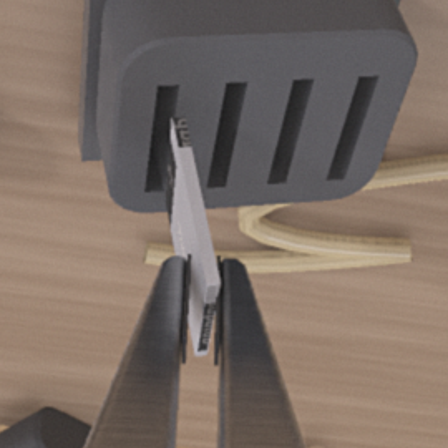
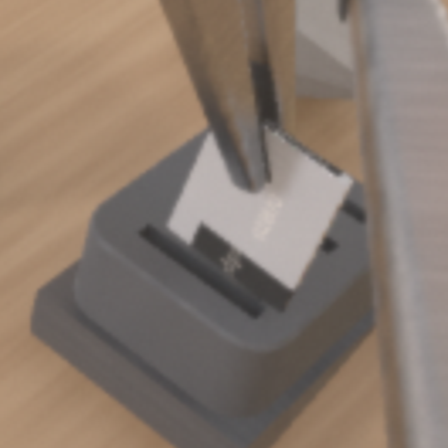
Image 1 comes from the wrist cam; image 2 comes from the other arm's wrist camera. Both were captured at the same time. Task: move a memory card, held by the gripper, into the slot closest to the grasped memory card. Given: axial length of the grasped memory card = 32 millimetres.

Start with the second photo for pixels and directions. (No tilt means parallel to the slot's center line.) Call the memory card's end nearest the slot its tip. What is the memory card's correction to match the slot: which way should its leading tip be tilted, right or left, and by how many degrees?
Right, 6 degrees
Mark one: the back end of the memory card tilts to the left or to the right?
right
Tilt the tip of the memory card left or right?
Right
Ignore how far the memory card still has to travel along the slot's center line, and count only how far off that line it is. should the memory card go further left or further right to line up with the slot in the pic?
further left
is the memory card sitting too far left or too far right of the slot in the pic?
too far right
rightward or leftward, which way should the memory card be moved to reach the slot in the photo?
leftward
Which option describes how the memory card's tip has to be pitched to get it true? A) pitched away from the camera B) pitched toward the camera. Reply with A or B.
B
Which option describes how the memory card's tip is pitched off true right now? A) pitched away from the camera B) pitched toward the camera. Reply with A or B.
A
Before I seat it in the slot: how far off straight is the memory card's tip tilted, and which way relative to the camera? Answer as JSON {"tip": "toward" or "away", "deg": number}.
{"tip": "away", "deg": 3}
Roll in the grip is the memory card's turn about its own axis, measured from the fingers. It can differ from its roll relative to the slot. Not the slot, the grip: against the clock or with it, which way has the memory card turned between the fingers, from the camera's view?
with
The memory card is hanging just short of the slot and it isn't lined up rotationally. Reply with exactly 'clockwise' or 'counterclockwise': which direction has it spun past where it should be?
counterclockwise
